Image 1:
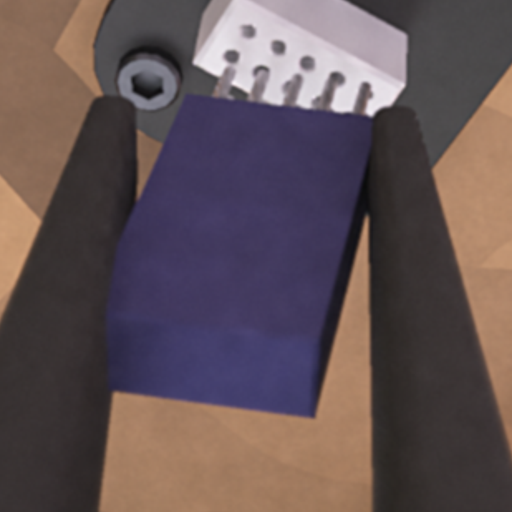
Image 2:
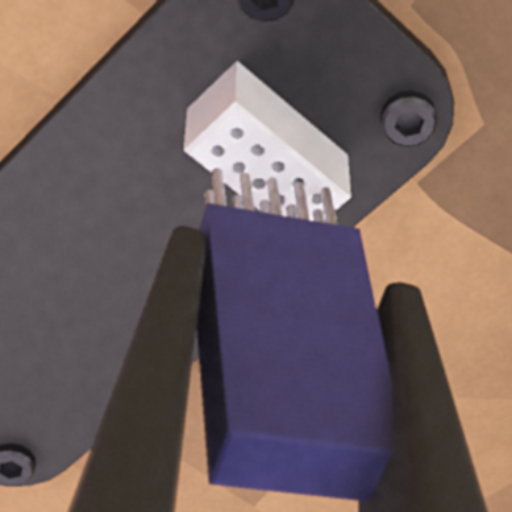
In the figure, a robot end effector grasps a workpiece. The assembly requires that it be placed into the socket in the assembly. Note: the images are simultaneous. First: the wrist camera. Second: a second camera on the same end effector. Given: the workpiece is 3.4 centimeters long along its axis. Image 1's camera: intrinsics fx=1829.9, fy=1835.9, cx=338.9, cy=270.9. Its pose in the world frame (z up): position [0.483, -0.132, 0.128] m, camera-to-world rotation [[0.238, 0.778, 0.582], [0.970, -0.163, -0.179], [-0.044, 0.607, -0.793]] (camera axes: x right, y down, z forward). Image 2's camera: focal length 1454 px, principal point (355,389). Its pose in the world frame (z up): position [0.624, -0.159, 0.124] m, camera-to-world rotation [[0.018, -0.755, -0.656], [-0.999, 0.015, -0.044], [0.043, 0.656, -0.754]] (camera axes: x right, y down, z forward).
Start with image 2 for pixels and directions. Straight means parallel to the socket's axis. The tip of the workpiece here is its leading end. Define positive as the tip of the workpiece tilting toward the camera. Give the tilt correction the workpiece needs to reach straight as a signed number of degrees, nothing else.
-4.4

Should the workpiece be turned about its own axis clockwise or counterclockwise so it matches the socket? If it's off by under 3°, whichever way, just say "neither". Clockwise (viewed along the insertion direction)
Clockwise

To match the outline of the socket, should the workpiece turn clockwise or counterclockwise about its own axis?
Clockwise

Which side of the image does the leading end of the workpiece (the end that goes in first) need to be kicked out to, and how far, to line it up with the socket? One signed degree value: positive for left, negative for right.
-5.1°
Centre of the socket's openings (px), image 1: (298,76)
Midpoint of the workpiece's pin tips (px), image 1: (297,94)
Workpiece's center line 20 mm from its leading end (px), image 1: (246,241)
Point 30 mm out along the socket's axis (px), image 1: (269,329)
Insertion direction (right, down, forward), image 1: [0.04, -0.61, 0.79]
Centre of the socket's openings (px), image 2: (268,176)
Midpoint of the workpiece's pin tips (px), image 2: (268,192)
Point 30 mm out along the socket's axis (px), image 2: (268,390)
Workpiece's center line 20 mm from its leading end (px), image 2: (289,344)
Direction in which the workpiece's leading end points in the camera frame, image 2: [-0.13, -0.71, 0.69]
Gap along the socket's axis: 2.6 mm
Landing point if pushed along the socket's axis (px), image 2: (268,176)
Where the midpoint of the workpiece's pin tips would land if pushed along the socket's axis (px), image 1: (299,76)
